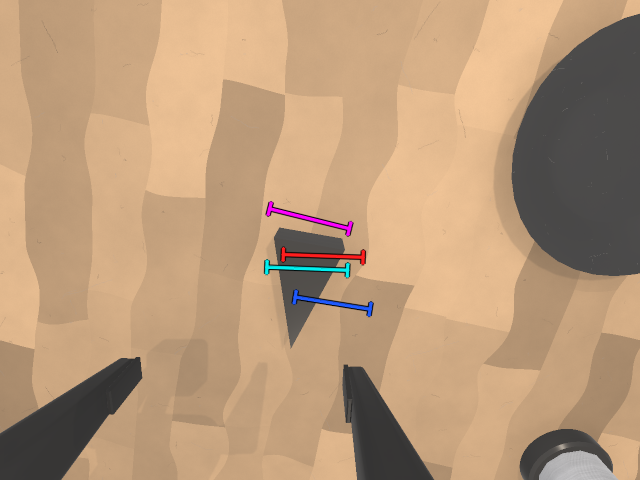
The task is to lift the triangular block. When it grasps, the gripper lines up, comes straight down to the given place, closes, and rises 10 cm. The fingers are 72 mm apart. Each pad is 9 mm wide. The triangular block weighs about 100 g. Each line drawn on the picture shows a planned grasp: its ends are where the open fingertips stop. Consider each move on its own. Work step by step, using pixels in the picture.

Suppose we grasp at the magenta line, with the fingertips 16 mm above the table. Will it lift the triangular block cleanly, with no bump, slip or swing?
Open fingertips: (269, 208) and (349, 228)
Way in: clear.
Between the pads: nothing. They close 9 mm to the side of it.
Answer: No.

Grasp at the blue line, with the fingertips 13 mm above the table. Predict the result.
Open fingertips: (295, 297) and (370, 309)
Way in: a finger hits the triangular block at (291, 313).
Answer: A finger hits the triangular block on the way in.

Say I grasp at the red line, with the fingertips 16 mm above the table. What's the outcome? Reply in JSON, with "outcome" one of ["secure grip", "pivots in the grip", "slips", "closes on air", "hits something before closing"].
Open fingertips: (283, 254) and (363, 257)
Way in: a finger hits the triangular block at (279, 267).
Answer: {"outcome": "hits something before closing"}
